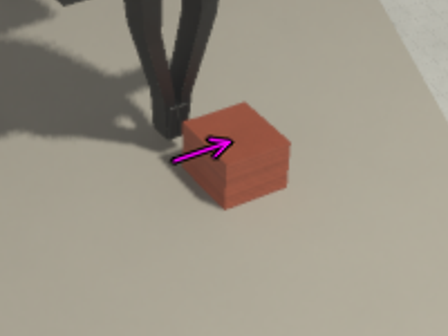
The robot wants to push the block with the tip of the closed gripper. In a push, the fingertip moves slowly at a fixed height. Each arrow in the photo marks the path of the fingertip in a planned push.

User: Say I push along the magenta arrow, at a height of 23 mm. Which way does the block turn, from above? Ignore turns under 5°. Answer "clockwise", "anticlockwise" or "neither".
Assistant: neither
